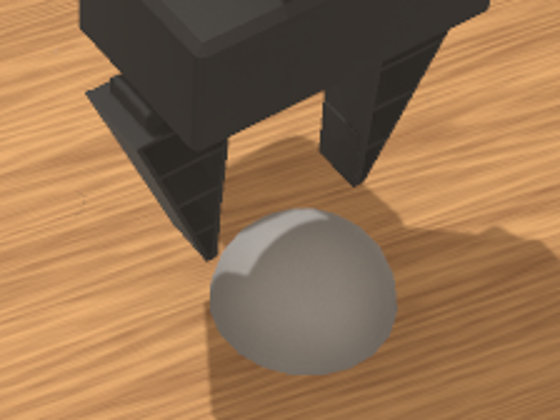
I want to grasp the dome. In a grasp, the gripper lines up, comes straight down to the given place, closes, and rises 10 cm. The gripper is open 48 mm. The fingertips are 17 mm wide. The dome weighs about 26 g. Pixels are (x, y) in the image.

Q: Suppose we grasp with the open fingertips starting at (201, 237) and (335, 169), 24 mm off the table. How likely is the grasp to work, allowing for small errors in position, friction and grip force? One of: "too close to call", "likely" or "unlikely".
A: unlikely
